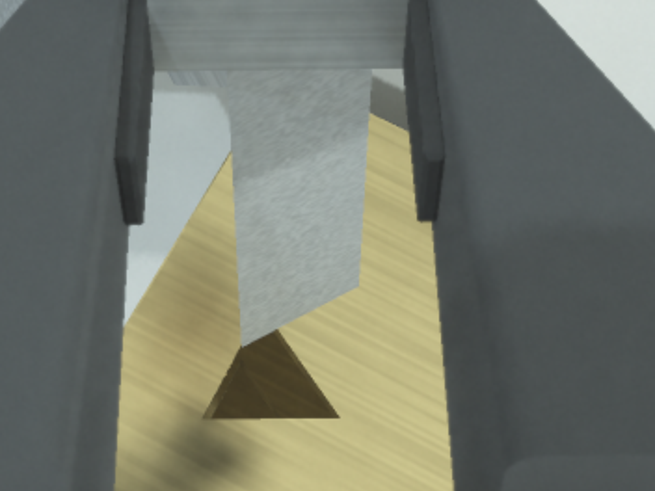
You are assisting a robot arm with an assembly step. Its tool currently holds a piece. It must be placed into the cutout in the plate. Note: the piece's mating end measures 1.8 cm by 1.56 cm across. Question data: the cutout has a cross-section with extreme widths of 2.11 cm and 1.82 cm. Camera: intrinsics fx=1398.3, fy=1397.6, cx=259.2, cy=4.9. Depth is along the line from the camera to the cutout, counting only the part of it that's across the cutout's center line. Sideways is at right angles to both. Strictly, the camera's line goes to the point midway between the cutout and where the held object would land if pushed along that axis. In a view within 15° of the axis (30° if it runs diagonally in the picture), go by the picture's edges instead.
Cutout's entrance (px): (268, 379)
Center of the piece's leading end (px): (281, 287)
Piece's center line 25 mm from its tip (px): (279, 174)
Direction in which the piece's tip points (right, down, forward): [0.02, 0.69, 0.72]
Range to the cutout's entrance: 21.8 cm
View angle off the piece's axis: 32°
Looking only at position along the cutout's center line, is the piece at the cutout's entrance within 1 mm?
No
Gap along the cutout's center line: 30.0 mm
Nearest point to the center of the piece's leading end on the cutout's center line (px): (306, 286)
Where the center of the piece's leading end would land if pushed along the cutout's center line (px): (245, 380)
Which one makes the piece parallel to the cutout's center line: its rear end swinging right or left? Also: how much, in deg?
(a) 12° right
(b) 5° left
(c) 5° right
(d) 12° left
a
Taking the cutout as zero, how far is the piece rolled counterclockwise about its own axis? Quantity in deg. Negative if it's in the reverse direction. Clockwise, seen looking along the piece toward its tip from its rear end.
+25
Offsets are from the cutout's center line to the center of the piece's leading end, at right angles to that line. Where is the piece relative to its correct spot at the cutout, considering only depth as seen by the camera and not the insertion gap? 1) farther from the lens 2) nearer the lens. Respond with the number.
2
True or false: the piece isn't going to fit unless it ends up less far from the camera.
False
